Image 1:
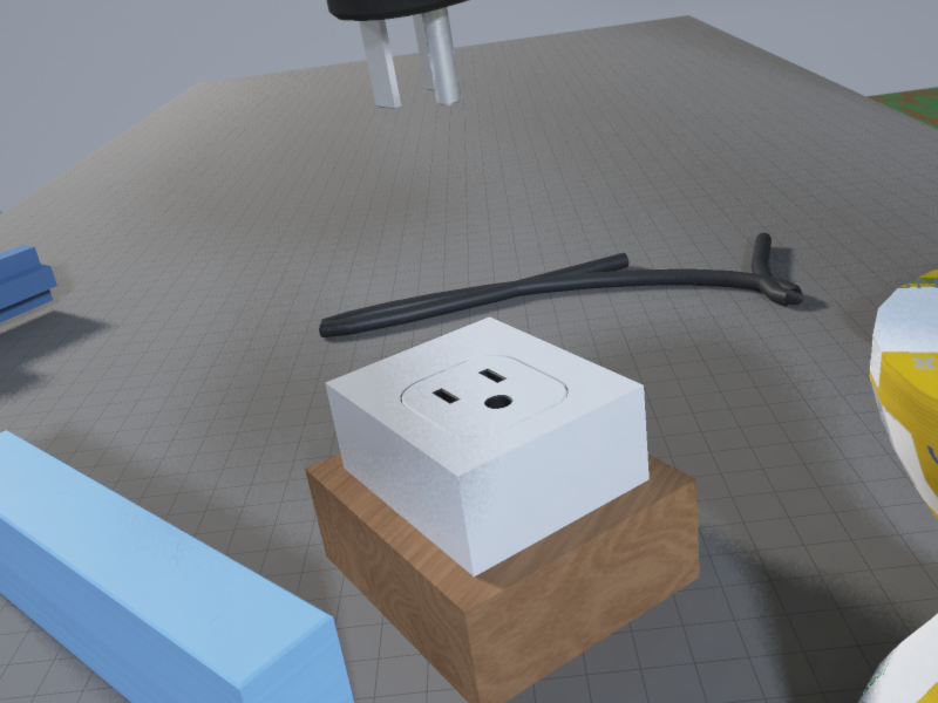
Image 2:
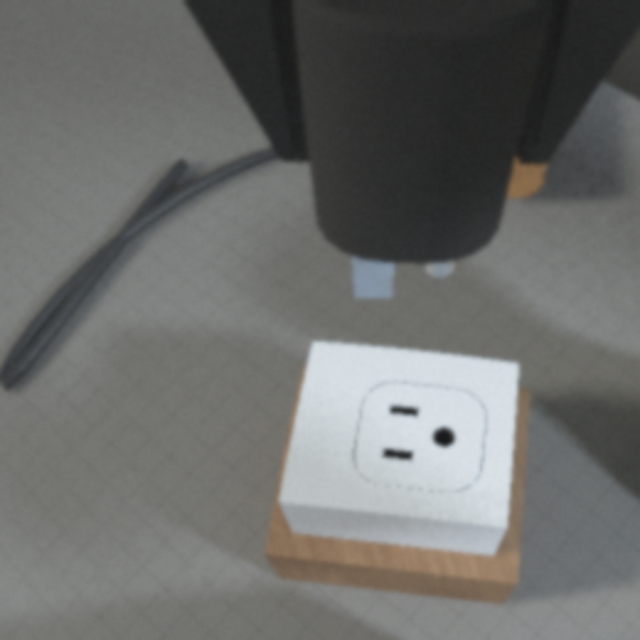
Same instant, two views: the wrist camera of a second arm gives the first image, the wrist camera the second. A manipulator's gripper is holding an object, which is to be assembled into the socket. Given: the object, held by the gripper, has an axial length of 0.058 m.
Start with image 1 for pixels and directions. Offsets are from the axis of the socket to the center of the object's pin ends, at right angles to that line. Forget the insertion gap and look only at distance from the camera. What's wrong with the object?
Too far from the camera.

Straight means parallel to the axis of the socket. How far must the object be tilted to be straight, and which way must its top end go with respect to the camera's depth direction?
2 degrees, top end away from the camera

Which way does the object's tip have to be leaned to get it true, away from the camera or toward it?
Toward

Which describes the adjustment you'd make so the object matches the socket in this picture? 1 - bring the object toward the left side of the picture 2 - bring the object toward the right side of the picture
2

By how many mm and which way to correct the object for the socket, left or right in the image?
2.1 mm right

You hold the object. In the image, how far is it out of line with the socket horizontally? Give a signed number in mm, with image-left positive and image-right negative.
+2.1 mm

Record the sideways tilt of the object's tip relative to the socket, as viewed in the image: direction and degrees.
Right, 2°

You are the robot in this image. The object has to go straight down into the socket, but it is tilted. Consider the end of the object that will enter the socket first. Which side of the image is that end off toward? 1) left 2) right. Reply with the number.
2

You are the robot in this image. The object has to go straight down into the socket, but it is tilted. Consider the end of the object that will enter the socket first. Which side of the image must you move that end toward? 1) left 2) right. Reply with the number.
1
